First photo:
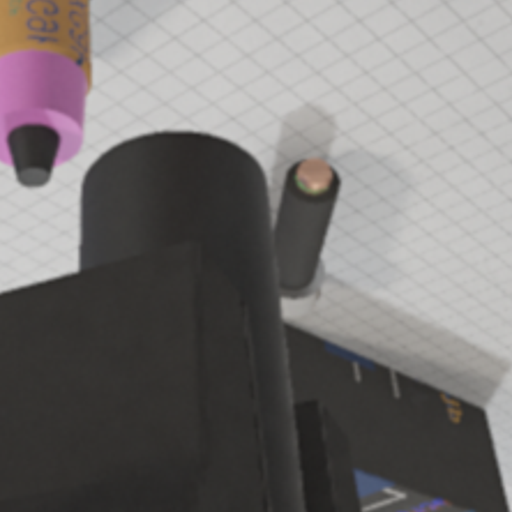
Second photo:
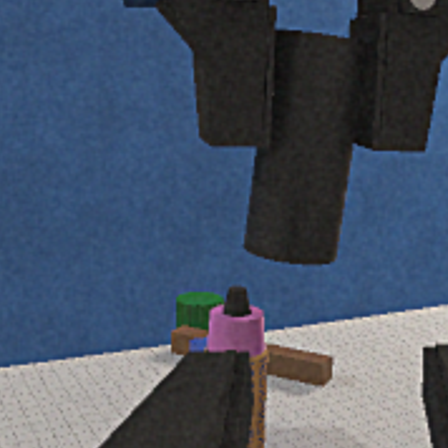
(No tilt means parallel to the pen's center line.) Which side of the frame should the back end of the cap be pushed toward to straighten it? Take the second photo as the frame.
Left
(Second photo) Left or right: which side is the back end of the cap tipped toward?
Right
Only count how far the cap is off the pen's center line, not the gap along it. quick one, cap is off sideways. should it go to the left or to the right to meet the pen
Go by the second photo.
to the left
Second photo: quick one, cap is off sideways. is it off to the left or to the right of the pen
to the right
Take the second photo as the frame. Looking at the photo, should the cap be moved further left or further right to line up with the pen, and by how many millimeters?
Further left, 10 mm
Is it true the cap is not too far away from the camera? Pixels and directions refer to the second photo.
Yes
